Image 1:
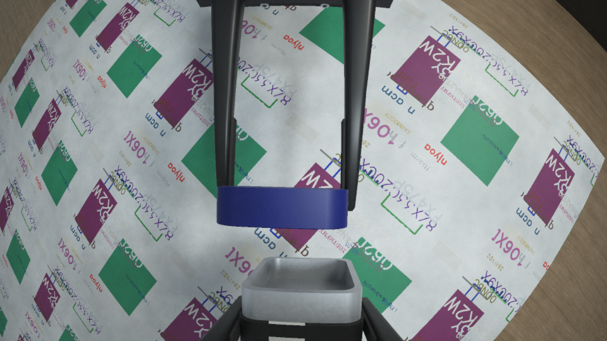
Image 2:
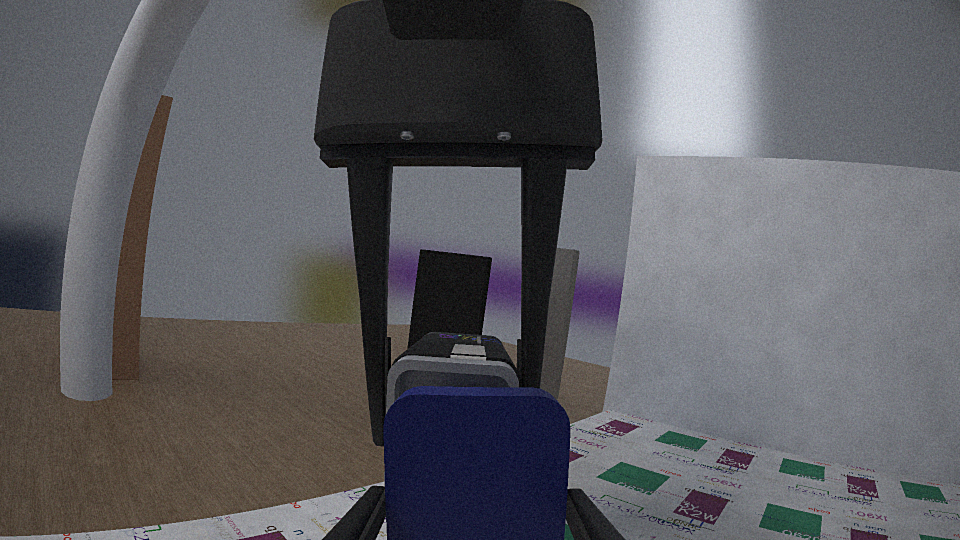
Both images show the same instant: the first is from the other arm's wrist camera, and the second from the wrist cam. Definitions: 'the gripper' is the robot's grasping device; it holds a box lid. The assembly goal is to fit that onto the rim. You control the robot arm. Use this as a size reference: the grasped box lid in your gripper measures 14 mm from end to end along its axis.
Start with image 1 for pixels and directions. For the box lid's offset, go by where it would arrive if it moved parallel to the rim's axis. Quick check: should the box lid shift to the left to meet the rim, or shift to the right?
It should shift to the right.
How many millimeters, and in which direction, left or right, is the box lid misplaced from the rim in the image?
8.7 mm, left
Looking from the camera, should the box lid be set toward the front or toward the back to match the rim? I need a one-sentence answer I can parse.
It should be set toward the front.
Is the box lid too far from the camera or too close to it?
Too far from the camera, by 6.7 mm.
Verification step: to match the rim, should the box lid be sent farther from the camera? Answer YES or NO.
NO
